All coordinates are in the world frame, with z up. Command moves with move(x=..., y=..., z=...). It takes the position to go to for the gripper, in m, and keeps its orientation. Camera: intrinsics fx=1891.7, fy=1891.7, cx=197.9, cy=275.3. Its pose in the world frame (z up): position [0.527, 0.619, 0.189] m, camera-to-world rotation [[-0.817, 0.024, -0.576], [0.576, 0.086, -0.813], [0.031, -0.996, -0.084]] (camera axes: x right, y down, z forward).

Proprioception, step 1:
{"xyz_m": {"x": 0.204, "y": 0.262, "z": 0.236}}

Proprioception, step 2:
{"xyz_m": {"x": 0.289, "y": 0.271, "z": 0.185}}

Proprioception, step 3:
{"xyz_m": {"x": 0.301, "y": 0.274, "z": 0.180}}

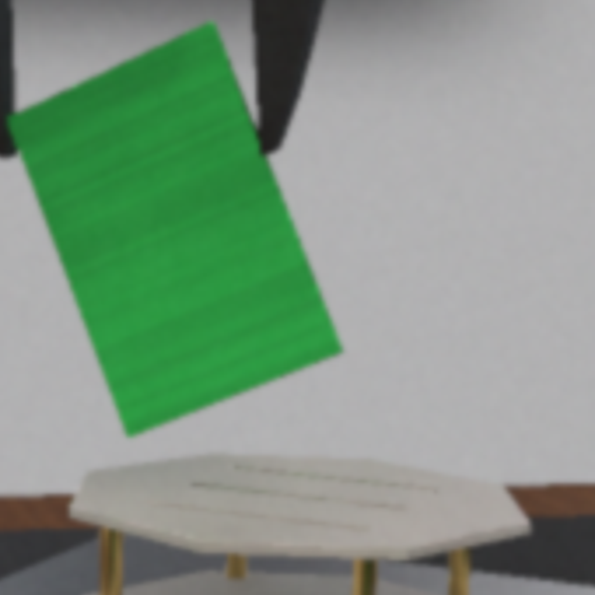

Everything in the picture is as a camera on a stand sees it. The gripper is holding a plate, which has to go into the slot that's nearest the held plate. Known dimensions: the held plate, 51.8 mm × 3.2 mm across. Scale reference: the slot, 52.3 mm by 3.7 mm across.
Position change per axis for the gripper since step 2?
{"x": 0.012, "y": 0.003, "z": -0.005}
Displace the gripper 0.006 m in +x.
move(x=0.307, y=0.274, z=0.180)
